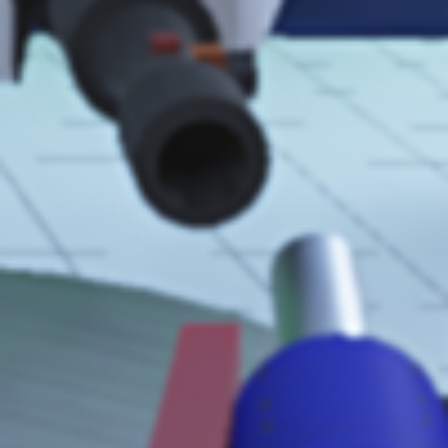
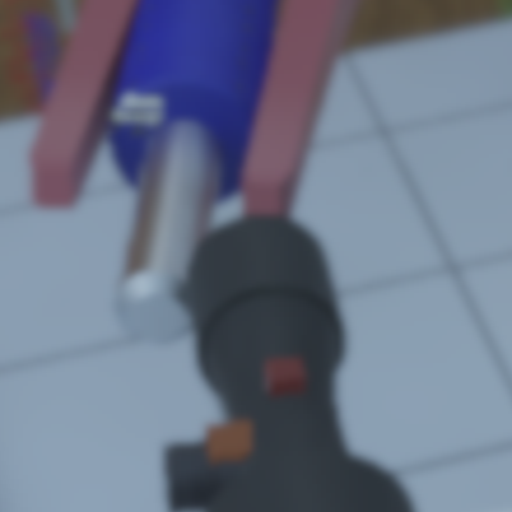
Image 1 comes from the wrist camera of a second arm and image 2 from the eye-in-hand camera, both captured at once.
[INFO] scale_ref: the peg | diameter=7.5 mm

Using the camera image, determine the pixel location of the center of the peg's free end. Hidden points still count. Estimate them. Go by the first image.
(313, 268)

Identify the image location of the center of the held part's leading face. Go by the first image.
(203, 164)

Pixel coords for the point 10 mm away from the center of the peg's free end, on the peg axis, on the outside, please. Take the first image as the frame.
(306, 225)

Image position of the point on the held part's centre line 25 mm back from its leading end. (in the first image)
(158, 78)

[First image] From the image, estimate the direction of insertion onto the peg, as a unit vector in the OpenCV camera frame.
[0.07, 0.42, -0.90]

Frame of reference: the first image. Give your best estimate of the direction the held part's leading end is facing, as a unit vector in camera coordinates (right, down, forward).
[0.23, 0.41, -0.88]

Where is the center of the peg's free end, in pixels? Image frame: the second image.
(156, 317)

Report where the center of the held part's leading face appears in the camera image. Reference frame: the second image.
(257, 272)

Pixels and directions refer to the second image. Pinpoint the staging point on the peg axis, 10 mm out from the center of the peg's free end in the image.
(144, 387)

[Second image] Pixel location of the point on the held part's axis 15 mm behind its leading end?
(278, 382)

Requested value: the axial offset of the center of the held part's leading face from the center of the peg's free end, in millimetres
4.5

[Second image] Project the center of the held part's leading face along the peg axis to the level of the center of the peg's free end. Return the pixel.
(260, 243)

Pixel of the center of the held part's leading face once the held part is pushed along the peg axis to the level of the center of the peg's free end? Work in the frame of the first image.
(204, 183)

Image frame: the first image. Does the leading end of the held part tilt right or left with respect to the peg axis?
right

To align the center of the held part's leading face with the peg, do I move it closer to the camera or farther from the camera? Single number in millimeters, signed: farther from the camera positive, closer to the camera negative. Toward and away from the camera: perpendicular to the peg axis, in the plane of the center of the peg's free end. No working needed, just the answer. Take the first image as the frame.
+8.4
